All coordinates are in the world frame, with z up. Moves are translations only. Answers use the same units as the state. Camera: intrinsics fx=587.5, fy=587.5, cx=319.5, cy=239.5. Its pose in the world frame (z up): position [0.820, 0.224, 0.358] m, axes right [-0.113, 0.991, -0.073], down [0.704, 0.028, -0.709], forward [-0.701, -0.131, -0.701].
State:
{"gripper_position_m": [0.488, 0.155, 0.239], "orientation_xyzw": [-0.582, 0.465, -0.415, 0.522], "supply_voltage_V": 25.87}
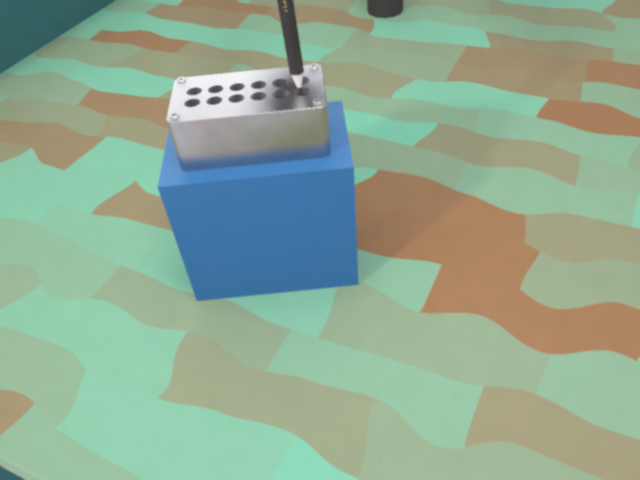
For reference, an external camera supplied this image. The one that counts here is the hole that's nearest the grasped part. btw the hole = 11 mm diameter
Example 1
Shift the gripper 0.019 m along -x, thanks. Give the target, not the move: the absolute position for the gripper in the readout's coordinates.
[0.469, 0.155, 0.239]
